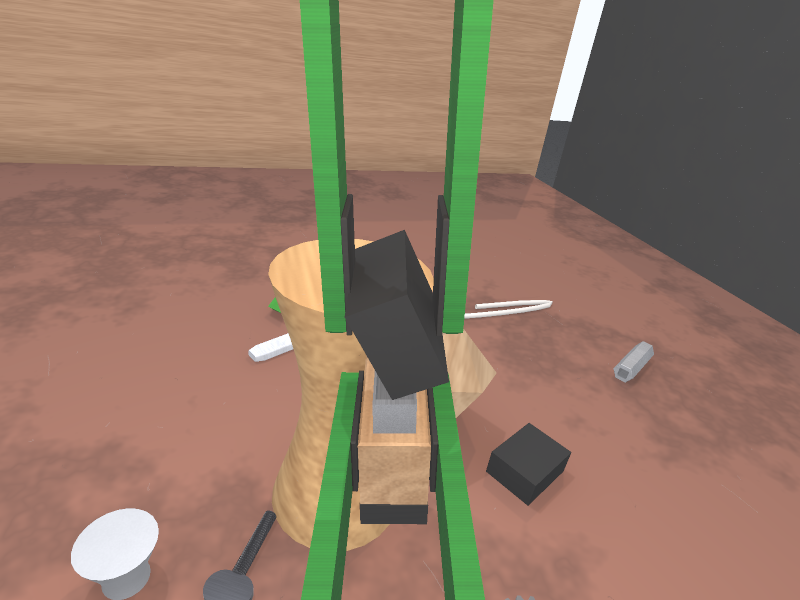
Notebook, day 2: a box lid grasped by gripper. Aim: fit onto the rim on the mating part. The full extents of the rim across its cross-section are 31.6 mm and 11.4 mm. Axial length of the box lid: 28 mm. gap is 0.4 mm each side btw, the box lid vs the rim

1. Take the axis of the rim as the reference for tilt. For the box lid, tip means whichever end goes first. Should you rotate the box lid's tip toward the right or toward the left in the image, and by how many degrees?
Toward the left, 23°
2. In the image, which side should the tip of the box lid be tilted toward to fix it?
Left
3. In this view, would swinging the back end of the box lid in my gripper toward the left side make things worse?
Yes
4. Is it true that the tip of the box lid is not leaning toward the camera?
Yes
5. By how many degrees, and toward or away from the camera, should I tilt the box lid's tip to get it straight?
2 degrees, toward the camera.
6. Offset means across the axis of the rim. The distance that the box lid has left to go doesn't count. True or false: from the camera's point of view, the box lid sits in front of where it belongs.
False
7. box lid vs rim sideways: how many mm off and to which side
6.4 mm, right
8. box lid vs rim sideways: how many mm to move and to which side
6.4 mm, left
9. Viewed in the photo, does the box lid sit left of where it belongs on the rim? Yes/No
No
